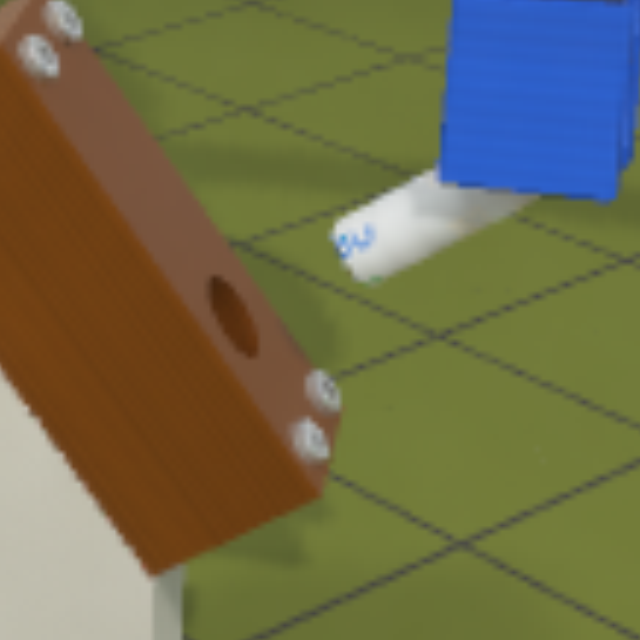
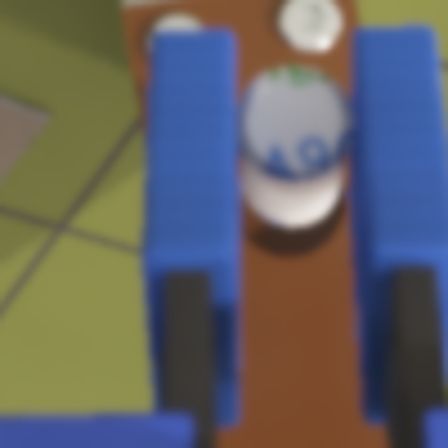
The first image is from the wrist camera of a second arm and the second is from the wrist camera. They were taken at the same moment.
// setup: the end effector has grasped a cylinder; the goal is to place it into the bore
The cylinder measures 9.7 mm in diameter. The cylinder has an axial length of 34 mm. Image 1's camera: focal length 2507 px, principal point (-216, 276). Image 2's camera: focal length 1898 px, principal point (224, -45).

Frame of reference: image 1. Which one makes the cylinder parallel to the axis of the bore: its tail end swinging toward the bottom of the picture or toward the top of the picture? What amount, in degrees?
0.0 deg
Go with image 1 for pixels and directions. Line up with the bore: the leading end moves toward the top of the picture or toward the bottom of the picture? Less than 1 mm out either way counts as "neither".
neither
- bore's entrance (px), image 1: (233, 316)
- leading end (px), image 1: (349, 256)
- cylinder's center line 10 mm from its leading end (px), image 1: (415, 221)
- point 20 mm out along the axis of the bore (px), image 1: (360, 249)
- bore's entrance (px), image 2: (288, 200)
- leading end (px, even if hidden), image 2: (290, 176)
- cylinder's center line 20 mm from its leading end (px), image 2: (292, 146)
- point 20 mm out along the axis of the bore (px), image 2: (290, 175)
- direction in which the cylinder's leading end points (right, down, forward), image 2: [0.02, 0.25, 0.97]
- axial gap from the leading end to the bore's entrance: 18.3 mm
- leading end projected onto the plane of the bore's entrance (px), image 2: (288, 199)
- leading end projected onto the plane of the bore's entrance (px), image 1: (233, 317)
